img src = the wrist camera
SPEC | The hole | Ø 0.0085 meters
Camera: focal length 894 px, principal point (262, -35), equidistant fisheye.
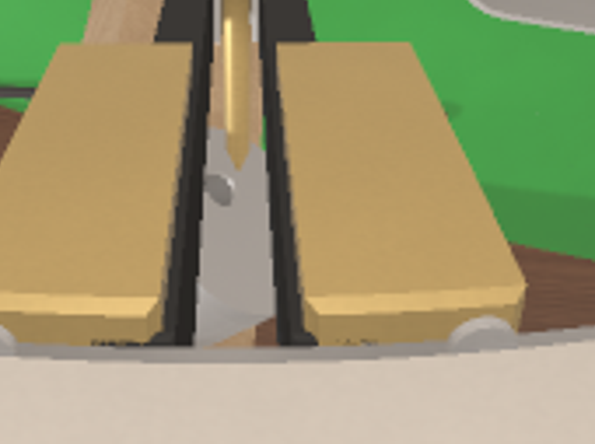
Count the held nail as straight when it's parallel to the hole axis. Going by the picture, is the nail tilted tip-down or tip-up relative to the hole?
tip-down

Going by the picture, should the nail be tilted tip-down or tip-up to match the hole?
tip-up

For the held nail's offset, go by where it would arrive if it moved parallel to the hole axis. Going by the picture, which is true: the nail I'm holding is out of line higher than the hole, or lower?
higher

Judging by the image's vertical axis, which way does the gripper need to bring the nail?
Down

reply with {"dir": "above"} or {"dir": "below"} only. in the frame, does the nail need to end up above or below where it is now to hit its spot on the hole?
{"dir": "below"}

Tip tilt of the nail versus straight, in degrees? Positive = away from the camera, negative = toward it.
+27°

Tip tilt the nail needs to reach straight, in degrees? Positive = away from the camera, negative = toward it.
-27°

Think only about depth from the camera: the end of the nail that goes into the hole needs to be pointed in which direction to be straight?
Toward the camera
